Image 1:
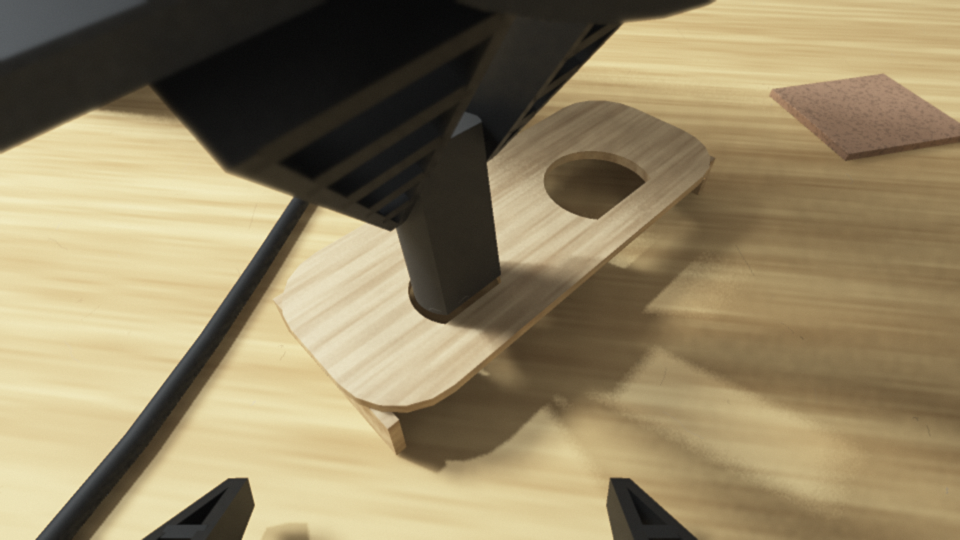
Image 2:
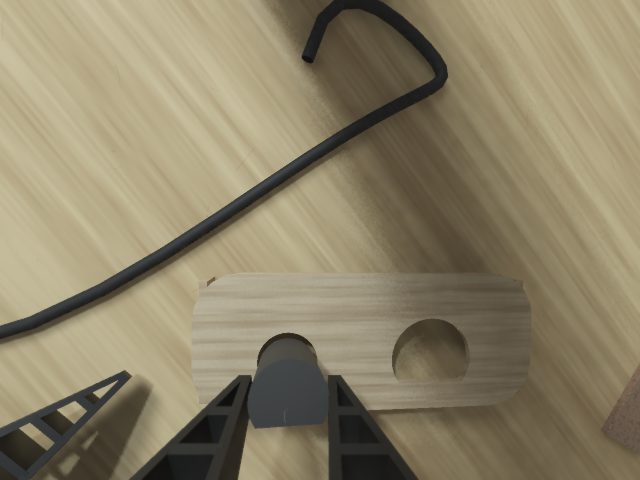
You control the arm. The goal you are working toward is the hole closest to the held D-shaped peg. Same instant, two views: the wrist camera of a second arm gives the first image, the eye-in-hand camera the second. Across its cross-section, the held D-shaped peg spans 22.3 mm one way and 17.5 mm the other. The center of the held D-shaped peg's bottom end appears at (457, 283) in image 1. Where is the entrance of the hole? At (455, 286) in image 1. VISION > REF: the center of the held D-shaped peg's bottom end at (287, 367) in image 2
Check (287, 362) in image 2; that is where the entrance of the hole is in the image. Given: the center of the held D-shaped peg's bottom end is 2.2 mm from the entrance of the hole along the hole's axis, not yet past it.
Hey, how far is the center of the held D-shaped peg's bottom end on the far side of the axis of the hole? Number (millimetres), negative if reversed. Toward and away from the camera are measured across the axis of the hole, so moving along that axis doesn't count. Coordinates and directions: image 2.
+1.2

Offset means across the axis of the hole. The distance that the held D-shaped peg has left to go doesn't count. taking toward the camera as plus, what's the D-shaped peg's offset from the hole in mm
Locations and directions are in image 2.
-1.2 mm

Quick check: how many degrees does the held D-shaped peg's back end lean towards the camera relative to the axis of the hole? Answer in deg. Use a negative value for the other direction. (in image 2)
+11

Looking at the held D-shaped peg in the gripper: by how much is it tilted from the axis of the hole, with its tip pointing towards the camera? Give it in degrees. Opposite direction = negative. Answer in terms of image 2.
-11
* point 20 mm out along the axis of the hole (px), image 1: (450, 229)
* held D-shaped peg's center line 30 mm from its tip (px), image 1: (436, 178)
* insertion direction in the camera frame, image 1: [0.01, 0.67, 0.75]
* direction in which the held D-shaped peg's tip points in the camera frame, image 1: [0.12, 0.76, 0.64]
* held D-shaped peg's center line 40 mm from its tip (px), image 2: (289, 400)
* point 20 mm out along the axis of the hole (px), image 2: (287, 386)
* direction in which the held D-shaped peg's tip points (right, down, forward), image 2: [-0.12, 0.15, 0.98]
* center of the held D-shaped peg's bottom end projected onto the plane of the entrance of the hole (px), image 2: (287, 365)
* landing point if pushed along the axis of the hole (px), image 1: (458, 289)
